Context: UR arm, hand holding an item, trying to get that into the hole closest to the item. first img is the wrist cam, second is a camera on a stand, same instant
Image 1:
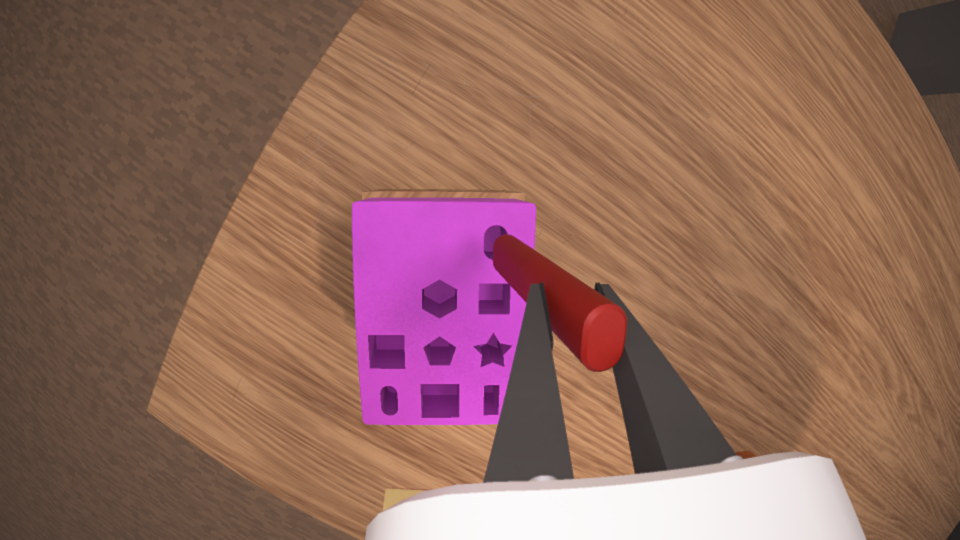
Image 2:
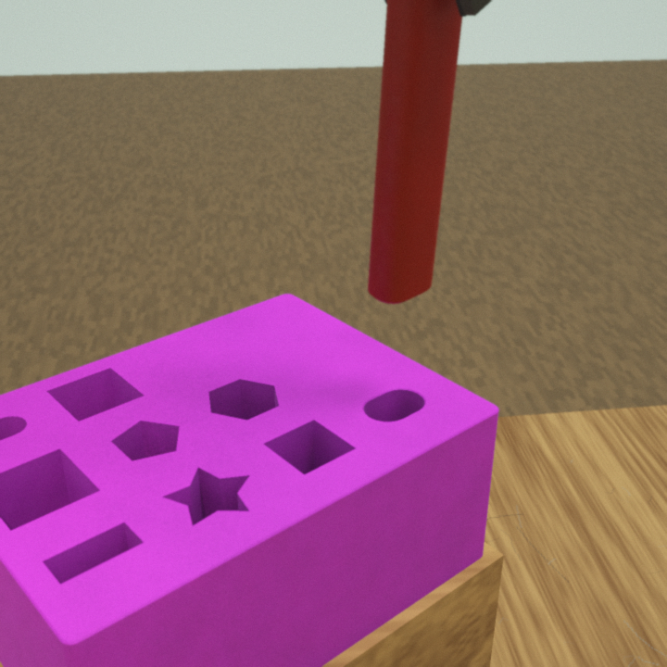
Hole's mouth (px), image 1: x=495, y=243
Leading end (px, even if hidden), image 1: x=505, y=253
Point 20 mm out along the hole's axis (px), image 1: x=500, y=248
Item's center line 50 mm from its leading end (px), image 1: x=540, y=283
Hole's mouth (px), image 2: x=394, y=404
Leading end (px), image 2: x=399, y=289
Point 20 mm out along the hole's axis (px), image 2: x=397, y=341
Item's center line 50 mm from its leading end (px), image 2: x=416, y=103
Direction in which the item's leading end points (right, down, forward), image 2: [-0.03, 0.82, 0.57]
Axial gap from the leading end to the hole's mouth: 35.6 mm
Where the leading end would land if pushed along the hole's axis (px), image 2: x=394, y=404
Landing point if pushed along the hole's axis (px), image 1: x=496, y=243
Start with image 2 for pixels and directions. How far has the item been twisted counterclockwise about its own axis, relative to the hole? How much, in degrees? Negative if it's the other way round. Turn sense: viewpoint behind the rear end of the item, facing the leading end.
+1
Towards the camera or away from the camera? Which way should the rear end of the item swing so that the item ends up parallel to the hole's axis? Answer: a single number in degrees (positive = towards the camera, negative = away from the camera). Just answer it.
-6
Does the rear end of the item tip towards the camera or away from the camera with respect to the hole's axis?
Towards
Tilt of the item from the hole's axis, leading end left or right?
Left
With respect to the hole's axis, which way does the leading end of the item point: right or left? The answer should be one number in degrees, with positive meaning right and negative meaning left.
-2
